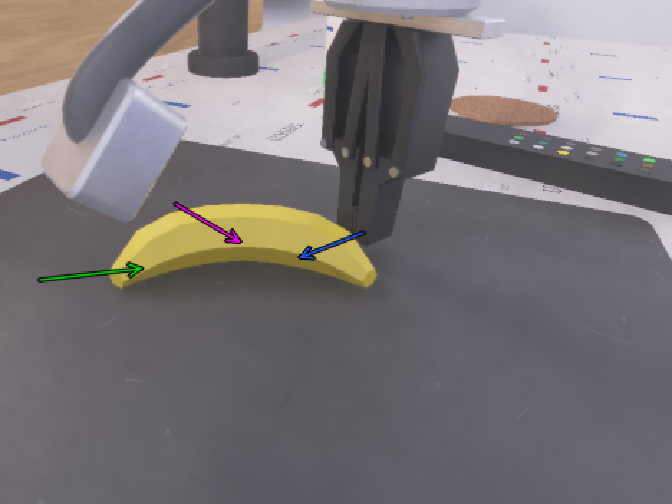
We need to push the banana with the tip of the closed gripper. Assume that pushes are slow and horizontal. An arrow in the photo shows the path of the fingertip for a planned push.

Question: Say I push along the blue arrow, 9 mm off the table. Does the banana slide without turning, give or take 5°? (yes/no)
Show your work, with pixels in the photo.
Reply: The push goes from (363, 232) to (300, 257).
In the photo, it goes mostly left.
The center of mass is at (244, 240).
The push's line passes below the center of mass.
Pushing left, below the center of mass, turns it clockwise.
Answer: no
